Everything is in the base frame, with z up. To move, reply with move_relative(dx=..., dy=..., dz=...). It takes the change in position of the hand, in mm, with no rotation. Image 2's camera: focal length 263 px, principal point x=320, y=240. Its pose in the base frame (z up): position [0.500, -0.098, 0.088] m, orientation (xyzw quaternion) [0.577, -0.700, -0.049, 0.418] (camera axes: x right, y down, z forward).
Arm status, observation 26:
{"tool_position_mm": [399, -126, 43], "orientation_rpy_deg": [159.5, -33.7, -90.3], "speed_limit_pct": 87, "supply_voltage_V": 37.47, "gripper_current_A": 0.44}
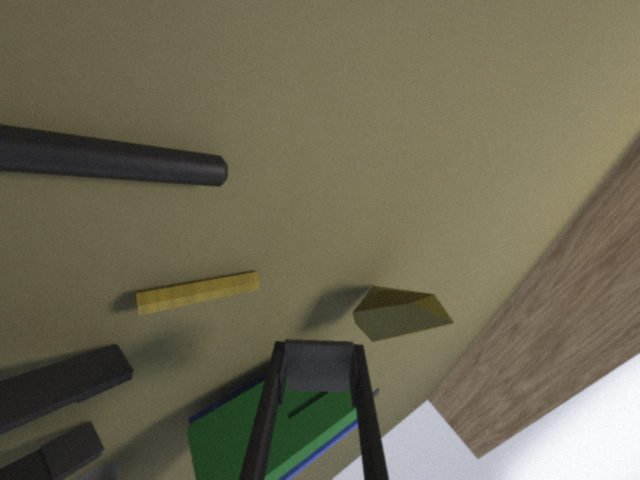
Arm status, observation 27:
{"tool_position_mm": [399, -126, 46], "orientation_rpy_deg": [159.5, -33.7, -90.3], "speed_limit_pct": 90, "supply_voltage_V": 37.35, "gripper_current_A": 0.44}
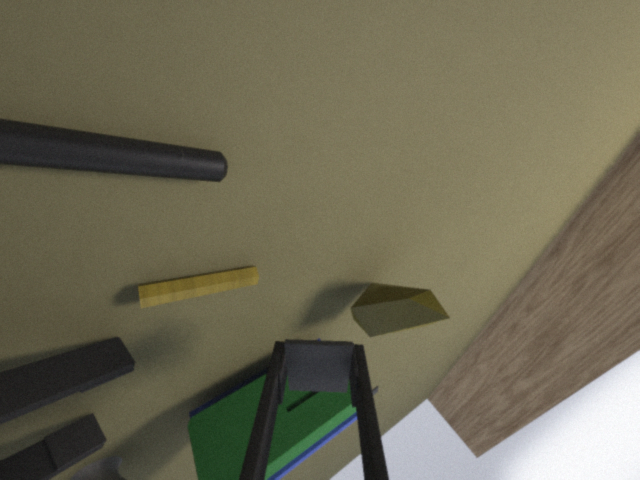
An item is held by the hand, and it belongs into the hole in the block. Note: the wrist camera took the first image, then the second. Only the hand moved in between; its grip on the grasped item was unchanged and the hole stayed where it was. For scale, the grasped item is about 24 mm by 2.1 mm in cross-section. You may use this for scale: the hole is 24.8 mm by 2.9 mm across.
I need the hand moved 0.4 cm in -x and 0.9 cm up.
move_relative(dx=-4, dy=0, dz=9)
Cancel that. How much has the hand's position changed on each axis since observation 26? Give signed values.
[0, 0, 3]
